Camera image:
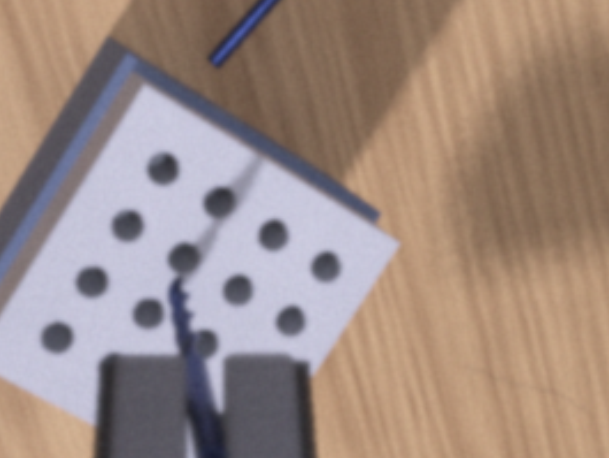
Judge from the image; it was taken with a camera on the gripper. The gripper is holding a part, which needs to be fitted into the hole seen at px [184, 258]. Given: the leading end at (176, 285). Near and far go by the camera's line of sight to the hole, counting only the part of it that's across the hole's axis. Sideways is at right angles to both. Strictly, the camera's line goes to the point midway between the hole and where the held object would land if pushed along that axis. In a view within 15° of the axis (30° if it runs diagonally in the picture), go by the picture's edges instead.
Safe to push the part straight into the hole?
No. Swing the part's tail end 5° right, pivoting on its leading end. Move the part 3.1 mm right and 3.3 mm towards the camera. Then guide it straight in.
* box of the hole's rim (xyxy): [168, 242, 200, 274]
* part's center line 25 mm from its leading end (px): (187, 339)
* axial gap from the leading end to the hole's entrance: 0.2 mm
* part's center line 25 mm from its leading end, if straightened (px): (203, 337)
